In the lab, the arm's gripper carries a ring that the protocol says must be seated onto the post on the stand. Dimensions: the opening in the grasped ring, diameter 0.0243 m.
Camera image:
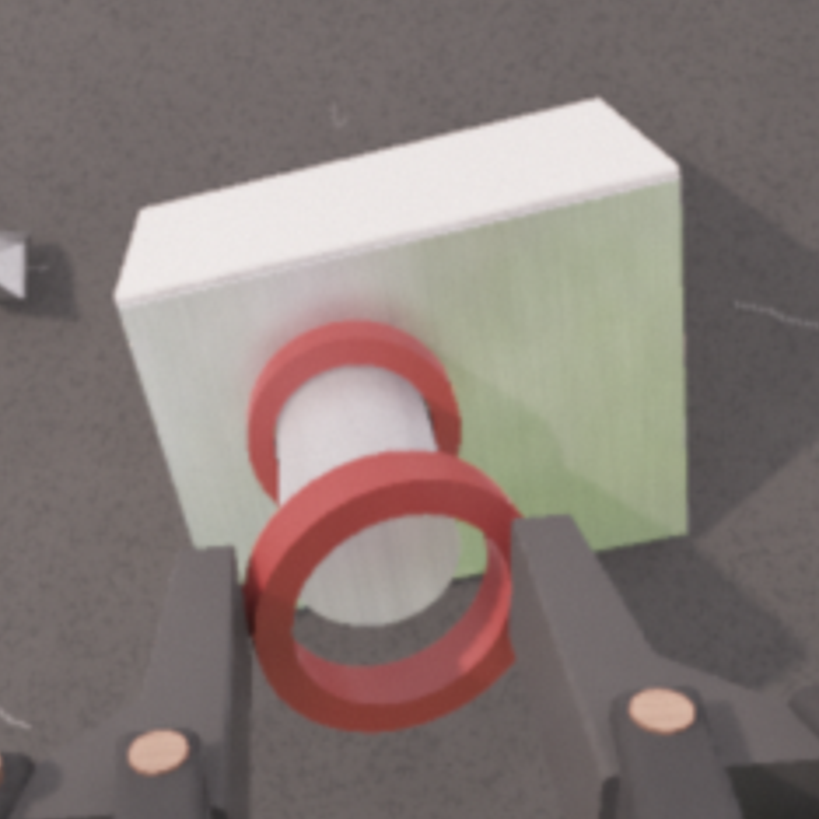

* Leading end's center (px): [383, 579]
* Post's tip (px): [370, 553]
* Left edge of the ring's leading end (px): [244, 619]
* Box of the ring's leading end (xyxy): [241, 448, 520, 694]
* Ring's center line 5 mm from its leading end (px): [397, 604]
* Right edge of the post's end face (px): [460, 539]
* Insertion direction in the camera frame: [0.00, -0.57, 0.82]
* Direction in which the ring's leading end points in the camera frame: [-0.22, -0.55, 0.81]
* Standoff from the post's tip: 17 mm
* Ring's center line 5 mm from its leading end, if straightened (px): [387, 605]
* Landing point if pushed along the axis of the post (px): [371, 504]

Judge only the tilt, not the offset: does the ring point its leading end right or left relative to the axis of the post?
Left

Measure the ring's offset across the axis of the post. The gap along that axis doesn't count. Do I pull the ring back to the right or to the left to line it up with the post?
left

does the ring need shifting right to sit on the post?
no

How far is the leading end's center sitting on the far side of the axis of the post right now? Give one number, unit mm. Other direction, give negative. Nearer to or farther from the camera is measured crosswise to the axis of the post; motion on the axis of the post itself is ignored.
-7

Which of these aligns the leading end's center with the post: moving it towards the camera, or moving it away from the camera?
Away
